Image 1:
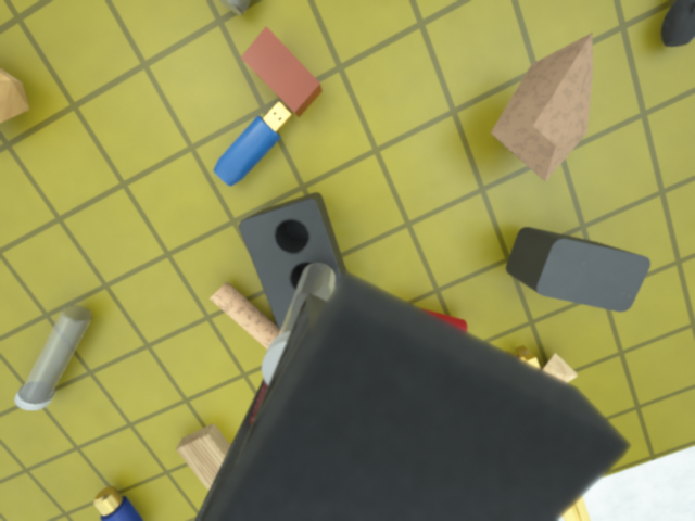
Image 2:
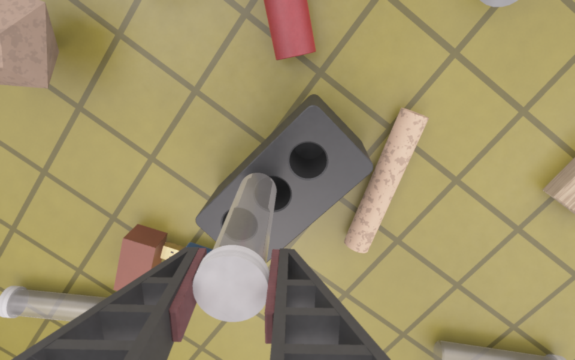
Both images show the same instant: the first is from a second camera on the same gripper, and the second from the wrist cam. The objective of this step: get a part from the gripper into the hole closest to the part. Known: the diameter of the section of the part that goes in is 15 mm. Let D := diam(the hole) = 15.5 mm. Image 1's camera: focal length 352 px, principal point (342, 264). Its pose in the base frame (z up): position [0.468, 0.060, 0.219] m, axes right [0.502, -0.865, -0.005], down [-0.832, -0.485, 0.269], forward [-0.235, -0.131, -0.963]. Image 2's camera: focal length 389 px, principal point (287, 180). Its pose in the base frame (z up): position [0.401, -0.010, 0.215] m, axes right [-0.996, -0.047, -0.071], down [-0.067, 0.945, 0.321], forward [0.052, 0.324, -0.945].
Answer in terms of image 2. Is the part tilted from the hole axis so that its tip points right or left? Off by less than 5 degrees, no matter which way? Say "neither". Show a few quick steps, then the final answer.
Tip at (258, 189)
50 mm back along its center line: (241, 248)
If it were straight, that would be at (233, 249)
The difference has a component of 7.7 px right
At about 3.5 px/mm, that's 7.7 / 3.5 = 2.2 mm
Its tail end leans asin(2.2 / 50) = 3° that way, so its tip points left
=> neither
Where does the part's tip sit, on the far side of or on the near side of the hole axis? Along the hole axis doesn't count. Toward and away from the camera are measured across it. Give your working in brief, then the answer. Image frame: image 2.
Image 2: tip at (258, 189), hole at (272, 194)
Image 1: tip at (318, 277), hole at (306, 278)
Let g be the gap along the axis, d the offset away from image 2's camera, and s the offset to the right in image 2
s ≈ -6.3 mm
In image 2 it looks -0.1 mm out along the axis: 0.37 g + 0.93 d + 0.05 s = -0.1
In image 1 it looks -2.2 mm out along the axis: 0.32 g - 0.44 d + 0.84 s = -2.2
Solving: g = 6.5 mm, d = -2.3 mm
=> near side
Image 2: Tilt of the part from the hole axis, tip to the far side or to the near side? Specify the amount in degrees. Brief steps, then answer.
If it were straight, the part would be seen about 22° from end-on
It's seen about 20° from end-on
Its tail end leans 22 - 20 = 2° to the near side, so its tip points to the far side
=> 2 degrees to the far side
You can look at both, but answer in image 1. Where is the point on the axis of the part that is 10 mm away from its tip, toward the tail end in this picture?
(316, 285)
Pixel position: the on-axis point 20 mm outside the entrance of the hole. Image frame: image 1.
(301, 293)
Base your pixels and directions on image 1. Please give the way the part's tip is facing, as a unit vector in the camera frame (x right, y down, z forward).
[0.02, -0.31, 0.95]
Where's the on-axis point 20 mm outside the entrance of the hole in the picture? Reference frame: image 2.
(266, 213)
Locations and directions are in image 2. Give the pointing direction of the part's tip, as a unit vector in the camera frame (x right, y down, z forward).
[0.02, -0.31, 0.95]
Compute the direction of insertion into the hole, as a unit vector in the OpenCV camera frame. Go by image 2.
[0.07, -0.32, 0.94]
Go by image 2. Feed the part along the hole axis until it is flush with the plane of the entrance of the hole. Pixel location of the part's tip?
(260, 184)
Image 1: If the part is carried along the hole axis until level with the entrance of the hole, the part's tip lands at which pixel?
(319, 273)
